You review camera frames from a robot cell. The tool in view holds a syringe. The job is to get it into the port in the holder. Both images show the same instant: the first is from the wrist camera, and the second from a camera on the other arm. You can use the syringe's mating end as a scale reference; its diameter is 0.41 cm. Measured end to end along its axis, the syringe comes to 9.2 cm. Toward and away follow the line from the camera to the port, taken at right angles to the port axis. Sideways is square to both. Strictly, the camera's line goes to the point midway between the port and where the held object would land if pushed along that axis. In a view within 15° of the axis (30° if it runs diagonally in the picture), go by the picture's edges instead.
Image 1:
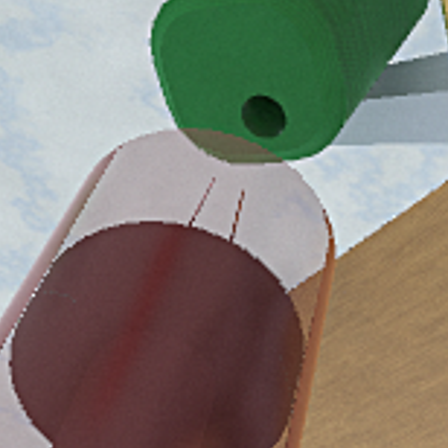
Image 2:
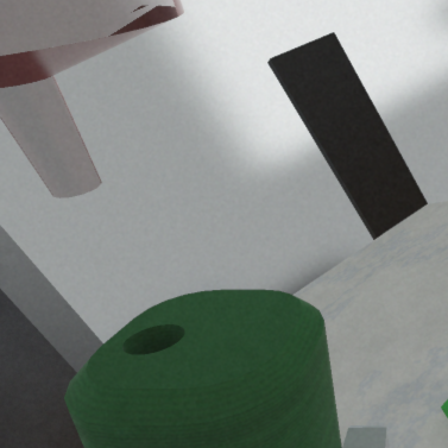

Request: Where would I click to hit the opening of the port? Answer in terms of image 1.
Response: (263, 117)
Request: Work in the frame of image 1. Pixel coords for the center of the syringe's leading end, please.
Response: (227, 189)
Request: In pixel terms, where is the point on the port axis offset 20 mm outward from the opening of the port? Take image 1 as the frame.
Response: (189, 202)
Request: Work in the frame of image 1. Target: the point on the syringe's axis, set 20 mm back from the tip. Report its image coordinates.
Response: (183, 302)
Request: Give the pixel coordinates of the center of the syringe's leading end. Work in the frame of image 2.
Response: (77, 188)
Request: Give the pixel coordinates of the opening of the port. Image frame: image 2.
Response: (154, 338)
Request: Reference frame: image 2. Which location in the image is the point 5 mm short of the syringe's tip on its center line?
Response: (42, 125)
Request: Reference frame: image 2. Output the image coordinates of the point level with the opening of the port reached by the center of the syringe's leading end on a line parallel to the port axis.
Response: (130, 346)
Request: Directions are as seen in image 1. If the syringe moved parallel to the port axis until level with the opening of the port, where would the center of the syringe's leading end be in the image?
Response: (277, 128)
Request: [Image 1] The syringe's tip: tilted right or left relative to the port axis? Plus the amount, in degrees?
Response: 9° left
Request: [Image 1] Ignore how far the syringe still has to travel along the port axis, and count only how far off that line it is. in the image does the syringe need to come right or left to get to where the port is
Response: left
